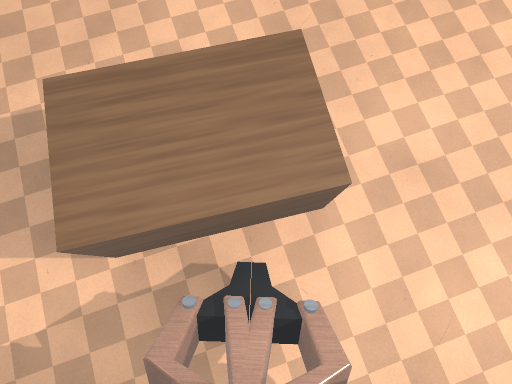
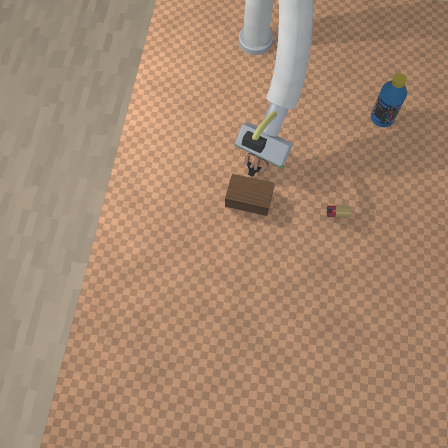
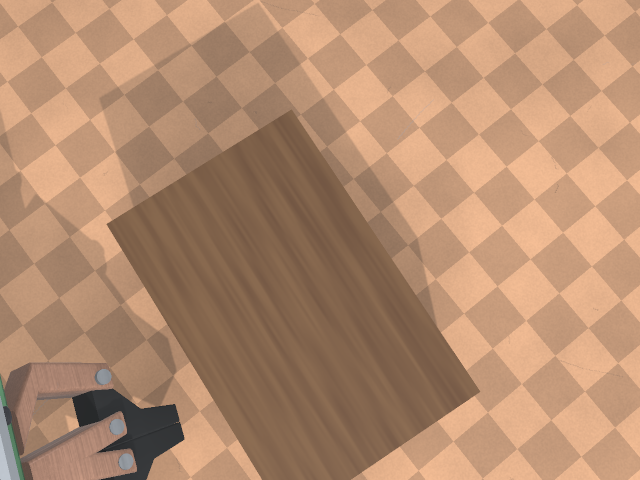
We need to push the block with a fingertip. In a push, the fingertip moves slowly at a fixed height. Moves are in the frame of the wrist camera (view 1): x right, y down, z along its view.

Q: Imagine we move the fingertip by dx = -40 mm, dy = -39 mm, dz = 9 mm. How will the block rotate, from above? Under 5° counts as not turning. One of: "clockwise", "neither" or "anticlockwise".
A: clockwise

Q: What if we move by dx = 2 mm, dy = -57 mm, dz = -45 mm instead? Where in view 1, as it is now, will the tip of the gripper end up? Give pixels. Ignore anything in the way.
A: (254, 104)

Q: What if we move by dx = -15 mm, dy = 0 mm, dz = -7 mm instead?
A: (211, 278)

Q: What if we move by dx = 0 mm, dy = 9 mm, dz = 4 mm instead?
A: (252, 292)

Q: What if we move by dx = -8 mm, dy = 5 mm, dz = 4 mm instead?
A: (231, 283)
